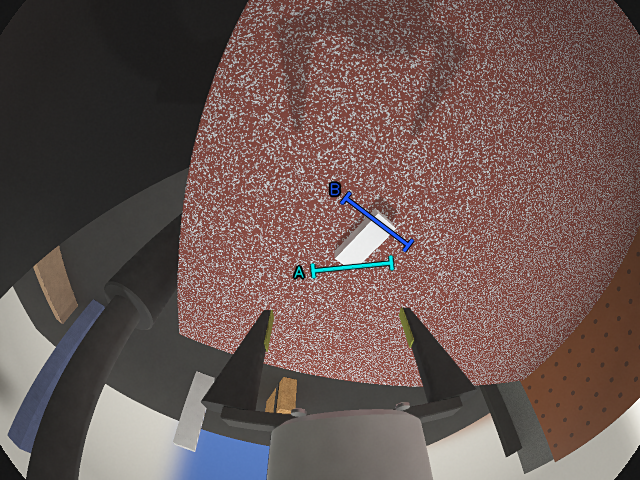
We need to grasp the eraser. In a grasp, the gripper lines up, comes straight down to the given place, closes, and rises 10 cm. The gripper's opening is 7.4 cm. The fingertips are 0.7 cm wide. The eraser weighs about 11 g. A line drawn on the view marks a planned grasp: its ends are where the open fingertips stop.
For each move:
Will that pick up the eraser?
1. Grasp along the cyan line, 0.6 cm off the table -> No
